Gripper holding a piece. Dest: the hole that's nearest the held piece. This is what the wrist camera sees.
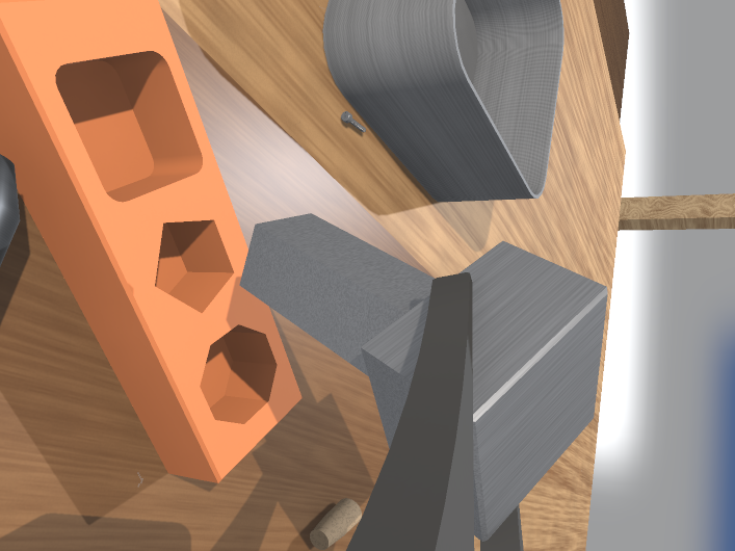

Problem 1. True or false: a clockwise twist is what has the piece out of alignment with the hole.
False

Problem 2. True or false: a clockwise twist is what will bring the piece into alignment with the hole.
True

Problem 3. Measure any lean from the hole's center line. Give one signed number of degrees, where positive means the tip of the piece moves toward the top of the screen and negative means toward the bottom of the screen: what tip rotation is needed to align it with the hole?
-21

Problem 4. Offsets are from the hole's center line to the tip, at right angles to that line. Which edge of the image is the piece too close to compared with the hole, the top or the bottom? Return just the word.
top

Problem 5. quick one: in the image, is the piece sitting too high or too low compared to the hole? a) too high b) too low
a

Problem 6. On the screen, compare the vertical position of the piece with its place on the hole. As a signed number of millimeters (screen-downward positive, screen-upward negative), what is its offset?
-2 mm

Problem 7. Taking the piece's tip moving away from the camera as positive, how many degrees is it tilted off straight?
14°

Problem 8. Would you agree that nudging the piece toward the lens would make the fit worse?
No

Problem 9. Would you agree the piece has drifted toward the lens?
No
